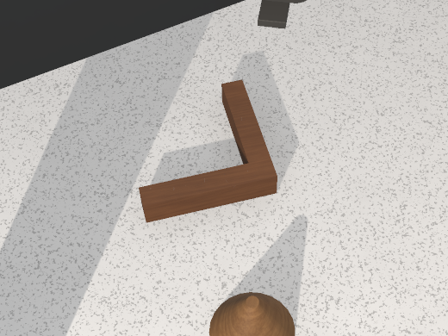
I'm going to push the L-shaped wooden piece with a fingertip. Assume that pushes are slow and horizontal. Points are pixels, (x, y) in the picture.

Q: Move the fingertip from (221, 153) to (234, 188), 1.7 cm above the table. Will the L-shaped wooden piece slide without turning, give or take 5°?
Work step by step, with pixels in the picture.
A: In the picture, it goes mostly down.
The center of mass is at (225, 161).
The push's line passes through the center of mass.
Pushing down, through the center of mass, slides it with almost no turn.
Answer: Yes.
